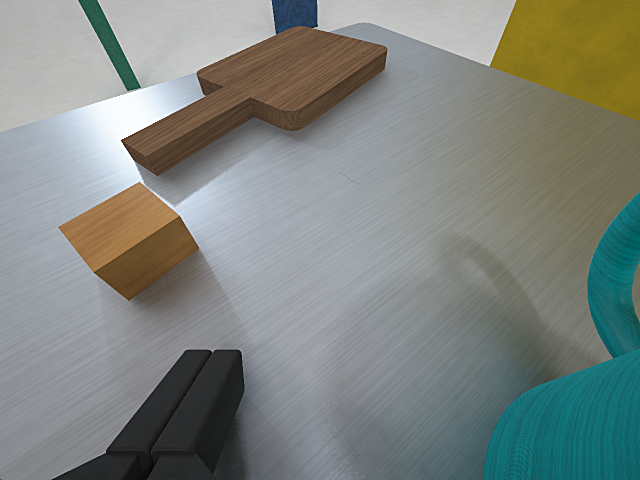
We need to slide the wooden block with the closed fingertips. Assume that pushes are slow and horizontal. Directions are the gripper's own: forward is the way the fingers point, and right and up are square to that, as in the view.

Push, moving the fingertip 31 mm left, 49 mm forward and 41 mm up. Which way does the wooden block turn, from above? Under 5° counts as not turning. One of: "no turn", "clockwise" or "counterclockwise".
counterclockwise

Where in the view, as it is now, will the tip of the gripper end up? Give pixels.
(180, 226)
